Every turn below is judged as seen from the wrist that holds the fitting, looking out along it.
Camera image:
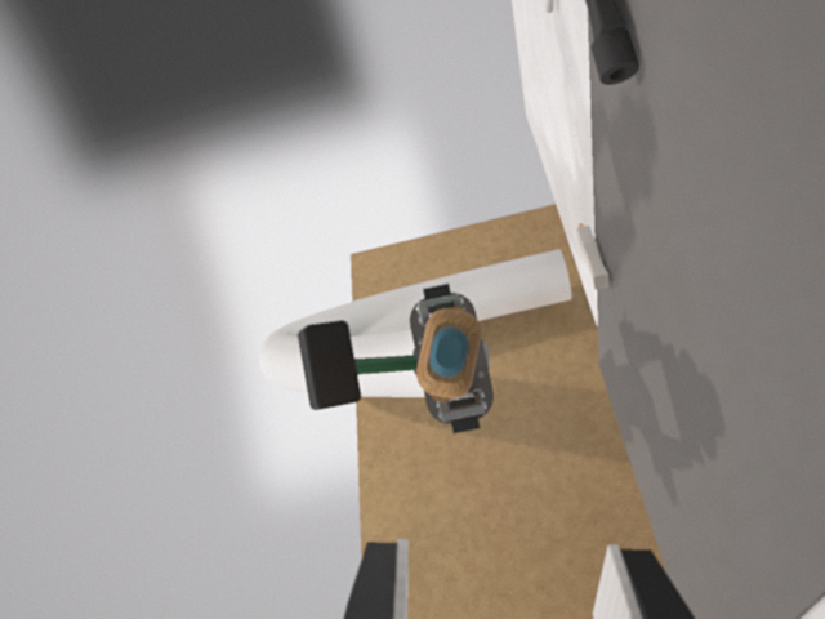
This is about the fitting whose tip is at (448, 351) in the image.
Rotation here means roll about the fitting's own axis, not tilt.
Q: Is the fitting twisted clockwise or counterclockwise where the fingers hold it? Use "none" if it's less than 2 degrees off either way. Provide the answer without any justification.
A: counterclockwise
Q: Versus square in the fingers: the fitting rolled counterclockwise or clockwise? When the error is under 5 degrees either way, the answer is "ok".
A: counterclockwise
